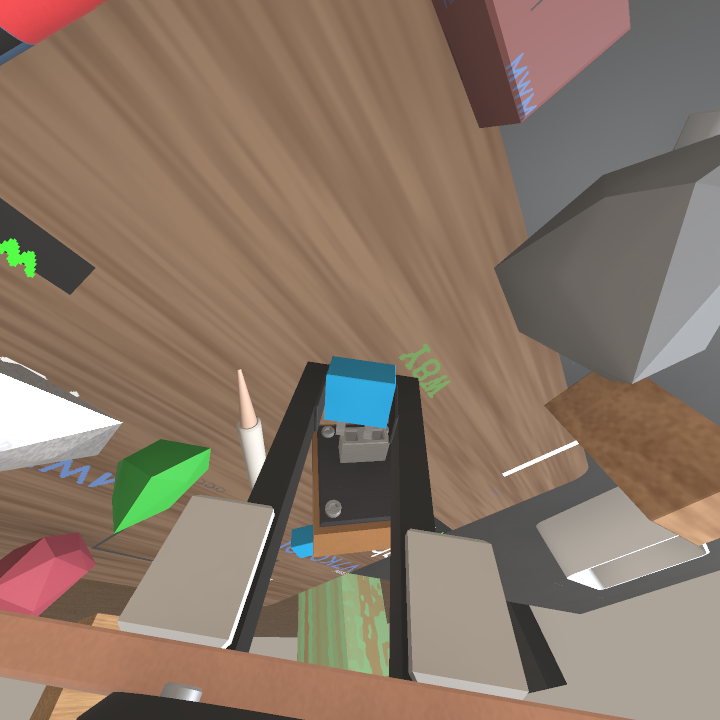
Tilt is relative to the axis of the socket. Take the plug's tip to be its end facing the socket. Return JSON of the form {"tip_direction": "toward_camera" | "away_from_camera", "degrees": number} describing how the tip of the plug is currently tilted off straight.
{"tip_direction": "toward_camera", "degrees": 3}
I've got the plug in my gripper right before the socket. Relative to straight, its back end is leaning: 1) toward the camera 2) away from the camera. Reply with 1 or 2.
2
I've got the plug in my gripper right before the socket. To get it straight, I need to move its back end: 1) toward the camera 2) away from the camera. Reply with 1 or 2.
1
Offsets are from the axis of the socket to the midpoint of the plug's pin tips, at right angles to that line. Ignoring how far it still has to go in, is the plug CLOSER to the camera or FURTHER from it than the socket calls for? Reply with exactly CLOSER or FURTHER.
CLOSER
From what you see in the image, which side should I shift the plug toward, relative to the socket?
The right
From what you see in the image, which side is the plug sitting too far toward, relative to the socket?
The left
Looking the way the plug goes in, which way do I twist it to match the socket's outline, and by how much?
Counterclockwise, 14°
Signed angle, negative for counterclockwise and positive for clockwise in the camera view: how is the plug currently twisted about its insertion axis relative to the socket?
14°
